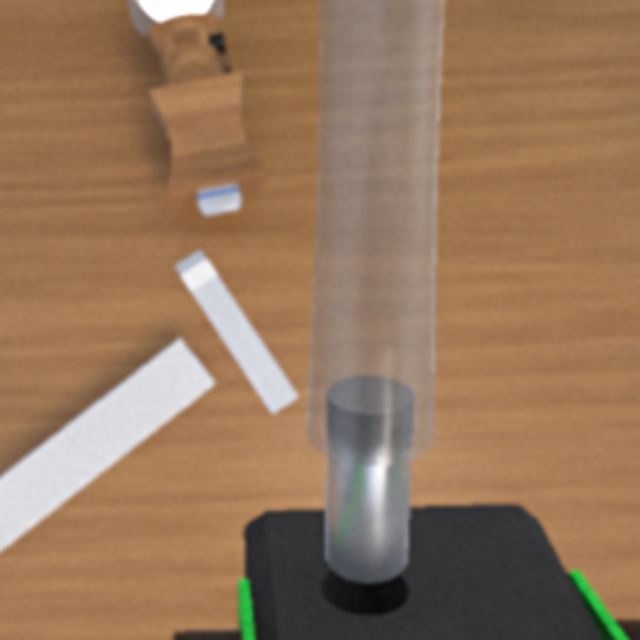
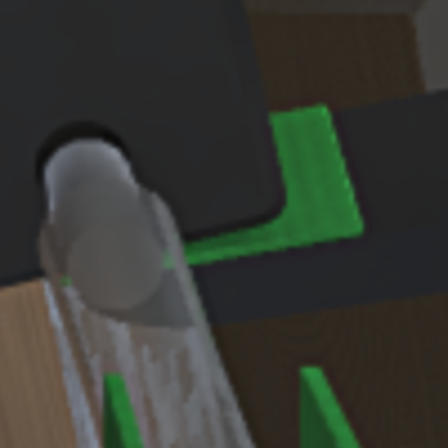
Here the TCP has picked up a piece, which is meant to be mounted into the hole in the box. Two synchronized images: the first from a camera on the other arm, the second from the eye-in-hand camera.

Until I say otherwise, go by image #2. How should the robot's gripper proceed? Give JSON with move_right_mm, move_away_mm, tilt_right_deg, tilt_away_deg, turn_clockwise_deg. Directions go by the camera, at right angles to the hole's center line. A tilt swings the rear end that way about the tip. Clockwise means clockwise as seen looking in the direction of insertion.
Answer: {"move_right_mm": 0.0, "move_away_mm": 0.0, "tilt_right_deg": 0, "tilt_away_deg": 0, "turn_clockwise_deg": 0}

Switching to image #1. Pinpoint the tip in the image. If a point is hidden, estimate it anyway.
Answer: (365, 559)

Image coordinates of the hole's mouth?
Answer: (364, 588)

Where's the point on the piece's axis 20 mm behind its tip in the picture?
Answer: (373, 296)

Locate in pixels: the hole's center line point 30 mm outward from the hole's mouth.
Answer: (376, 183)

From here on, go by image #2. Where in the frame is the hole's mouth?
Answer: (82, 164)

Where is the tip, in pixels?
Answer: (86, 179)

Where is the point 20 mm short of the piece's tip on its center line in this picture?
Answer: (133, 320)

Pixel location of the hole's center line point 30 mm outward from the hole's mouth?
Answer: (155, 387)

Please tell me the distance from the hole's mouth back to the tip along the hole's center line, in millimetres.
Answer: 2

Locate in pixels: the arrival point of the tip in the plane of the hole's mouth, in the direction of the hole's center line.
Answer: (82, 164)

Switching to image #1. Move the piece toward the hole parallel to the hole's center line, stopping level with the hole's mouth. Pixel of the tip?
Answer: (364, 588)

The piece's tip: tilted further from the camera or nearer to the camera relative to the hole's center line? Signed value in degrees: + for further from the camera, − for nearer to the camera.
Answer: 0

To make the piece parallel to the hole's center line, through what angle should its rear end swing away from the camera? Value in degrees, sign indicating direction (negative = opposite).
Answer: 0

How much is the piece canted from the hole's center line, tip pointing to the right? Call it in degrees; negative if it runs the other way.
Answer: 0
